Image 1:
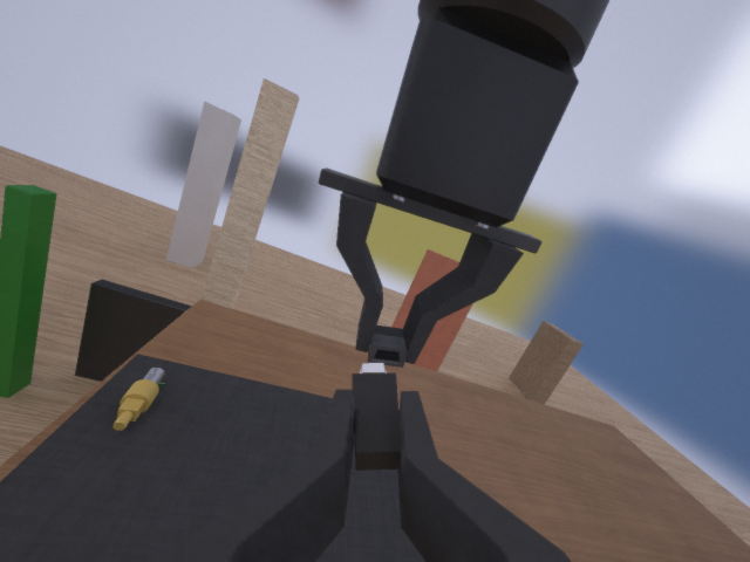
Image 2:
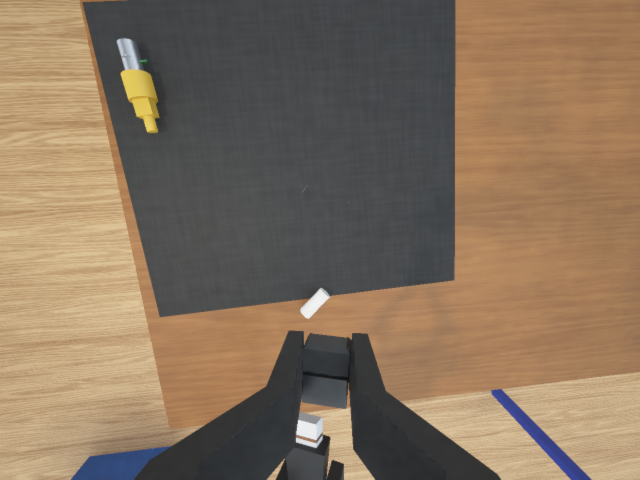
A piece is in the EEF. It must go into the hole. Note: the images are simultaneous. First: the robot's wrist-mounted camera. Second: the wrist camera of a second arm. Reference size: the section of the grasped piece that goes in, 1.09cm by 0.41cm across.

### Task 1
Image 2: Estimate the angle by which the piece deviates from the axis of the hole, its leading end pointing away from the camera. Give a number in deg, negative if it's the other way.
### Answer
0
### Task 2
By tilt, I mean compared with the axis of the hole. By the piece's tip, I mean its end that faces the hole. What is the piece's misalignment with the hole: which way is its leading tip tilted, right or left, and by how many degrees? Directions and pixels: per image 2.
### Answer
Left, 2 degrees
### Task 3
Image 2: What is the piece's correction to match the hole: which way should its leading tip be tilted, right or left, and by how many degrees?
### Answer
Right, 2 degrees
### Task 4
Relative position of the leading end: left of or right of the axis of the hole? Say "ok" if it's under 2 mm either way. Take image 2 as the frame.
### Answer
left
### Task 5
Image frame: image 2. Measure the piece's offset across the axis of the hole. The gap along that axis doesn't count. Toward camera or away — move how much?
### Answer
1 mm toward the camera.
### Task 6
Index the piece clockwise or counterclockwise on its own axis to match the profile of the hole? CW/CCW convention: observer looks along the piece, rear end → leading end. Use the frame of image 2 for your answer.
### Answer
clockwise
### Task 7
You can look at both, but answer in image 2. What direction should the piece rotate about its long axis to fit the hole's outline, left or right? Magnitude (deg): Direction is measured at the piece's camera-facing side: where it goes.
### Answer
right, 8°
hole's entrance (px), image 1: [387, 356]
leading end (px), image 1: [373, 367]
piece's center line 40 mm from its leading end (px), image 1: [377, 441]
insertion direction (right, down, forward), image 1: [-0.04, -0.30, 0.95]
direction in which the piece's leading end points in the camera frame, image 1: [-0.08, -0.31, 0.95]
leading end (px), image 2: [307, 417]
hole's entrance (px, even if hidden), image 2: [325, 396]
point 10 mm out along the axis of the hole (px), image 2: [324, 417]
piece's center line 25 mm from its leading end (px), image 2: [307, 468]
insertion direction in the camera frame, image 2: [0.05, -0.98, -0.21]
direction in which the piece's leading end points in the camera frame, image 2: [0.01, -0.98, -0.20]
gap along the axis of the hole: 11 mm
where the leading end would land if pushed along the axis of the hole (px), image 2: [308, 394]
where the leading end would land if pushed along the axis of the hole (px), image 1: [373, 354]
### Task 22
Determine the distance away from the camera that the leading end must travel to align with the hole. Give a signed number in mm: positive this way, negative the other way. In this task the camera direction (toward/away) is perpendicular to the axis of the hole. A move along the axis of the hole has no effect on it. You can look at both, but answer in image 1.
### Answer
2
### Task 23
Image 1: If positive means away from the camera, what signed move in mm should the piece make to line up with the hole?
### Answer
+2 mm
